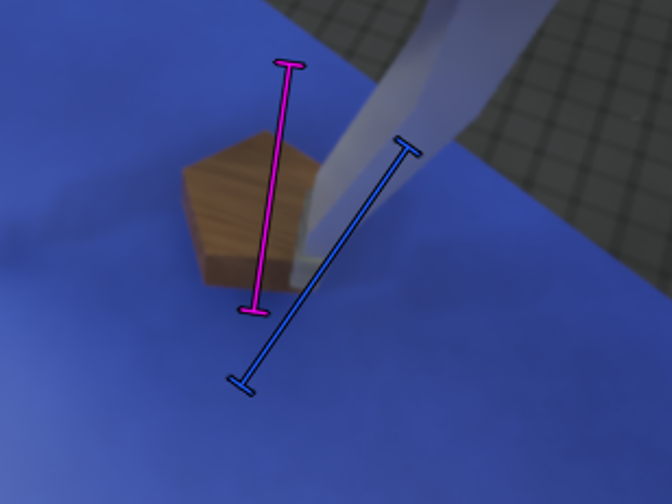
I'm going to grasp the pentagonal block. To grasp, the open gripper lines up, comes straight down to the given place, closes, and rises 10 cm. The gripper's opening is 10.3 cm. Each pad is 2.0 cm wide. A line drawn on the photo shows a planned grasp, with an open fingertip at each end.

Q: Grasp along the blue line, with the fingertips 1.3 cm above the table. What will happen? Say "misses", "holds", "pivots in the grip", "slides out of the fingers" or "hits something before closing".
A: holds
